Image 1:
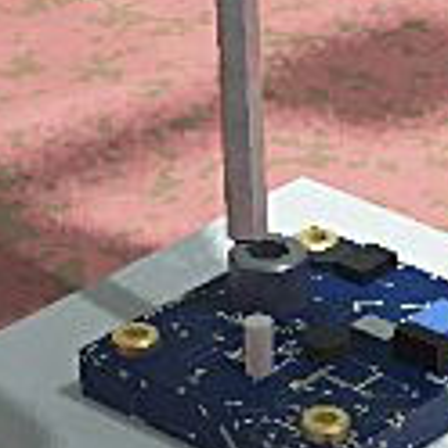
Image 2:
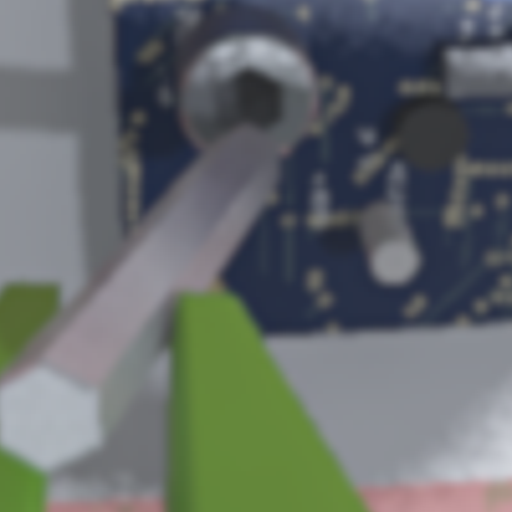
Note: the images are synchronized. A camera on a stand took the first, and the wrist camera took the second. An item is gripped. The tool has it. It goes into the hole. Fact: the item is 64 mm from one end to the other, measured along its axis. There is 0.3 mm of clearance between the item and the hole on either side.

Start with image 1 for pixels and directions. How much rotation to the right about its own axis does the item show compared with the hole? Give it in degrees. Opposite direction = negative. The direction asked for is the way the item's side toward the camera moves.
1

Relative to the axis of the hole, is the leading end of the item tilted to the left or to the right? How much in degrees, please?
right, 1°

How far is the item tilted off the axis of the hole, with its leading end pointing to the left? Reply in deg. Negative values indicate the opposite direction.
-1

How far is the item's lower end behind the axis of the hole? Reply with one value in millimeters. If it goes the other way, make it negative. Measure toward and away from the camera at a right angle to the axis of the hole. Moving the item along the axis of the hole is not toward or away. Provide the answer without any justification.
-2

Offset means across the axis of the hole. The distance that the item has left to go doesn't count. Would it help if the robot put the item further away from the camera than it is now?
Yes

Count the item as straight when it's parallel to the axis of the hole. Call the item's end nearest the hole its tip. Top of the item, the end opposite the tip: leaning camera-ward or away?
Away

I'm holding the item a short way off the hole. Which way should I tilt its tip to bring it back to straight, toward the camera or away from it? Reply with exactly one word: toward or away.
away

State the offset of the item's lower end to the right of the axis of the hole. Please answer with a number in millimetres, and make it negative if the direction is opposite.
-3

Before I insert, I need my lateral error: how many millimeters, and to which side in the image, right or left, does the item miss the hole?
3 mm, left
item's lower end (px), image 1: (247, 239)
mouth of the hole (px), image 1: (268, 250)
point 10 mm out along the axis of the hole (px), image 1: (266, 188)
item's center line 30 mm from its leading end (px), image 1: (238, 29)
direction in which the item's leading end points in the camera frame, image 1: [0.01, 0.98, 0.19]
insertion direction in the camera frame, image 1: [-0.07, 0.87, 0.48]
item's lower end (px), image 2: (248, 159)
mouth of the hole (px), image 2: (248, 102)
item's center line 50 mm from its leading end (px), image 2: (108, 336)
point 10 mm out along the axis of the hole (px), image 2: (260, 151)
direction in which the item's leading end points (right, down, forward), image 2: [0.29, -0.18, 0.94]
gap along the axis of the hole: 3 mm
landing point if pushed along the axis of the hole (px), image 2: (245, 144)
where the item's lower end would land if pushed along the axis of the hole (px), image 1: (248, 258)
